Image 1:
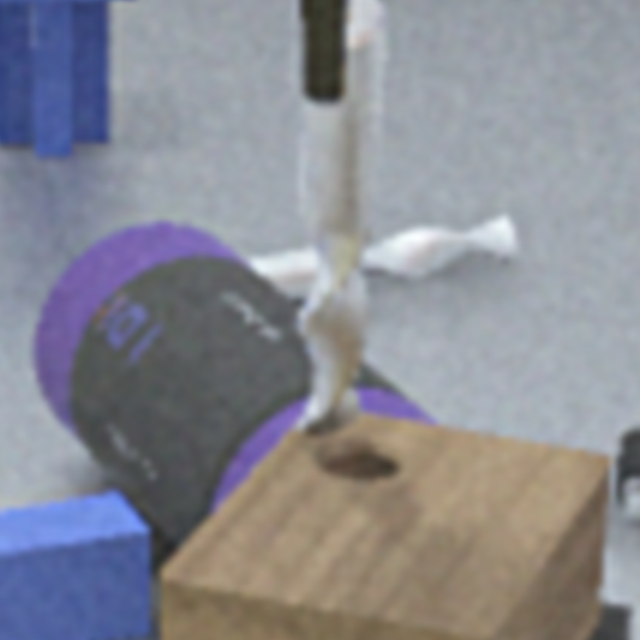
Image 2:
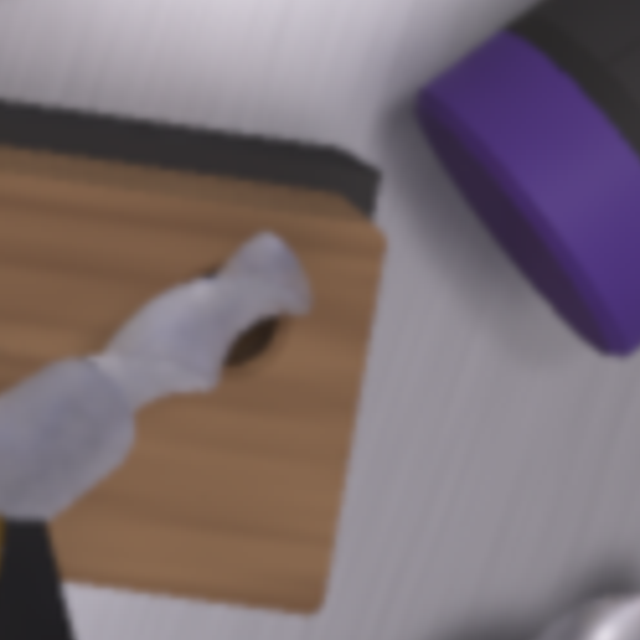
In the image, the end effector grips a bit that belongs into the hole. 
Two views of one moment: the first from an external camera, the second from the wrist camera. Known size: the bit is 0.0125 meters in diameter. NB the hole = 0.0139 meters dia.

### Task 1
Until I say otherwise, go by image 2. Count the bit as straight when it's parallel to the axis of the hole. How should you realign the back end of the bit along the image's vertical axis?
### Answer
Tilt it up

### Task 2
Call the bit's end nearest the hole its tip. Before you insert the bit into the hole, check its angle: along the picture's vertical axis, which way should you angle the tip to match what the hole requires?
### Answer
Down

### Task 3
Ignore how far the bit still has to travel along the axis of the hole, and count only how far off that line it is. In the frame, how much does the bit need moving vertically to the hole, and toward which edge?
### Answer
7.4 mm, toward the bottom edge

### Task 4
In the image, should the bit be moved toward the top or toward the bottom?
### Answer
Bottom

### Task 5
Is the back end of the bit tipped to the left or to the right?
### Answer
left

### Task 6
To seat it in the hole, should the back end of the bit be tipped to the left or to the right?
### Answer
right

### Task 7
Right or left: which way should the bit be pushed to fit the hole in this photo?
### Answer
It should be pushed to the left.

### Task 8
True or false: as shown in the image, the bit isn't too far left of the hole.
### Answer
True
